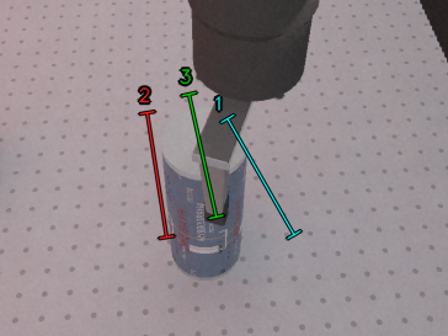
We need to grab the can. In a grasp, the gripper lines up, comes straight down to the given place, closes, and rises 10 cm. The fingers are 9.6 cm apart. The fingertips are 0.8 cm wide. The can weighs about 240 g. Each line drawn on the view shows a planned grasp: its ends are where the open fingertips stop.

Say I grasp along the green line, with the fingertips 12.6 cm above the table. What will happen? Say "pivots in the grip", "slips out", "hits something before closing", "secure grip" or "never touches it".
secure grip
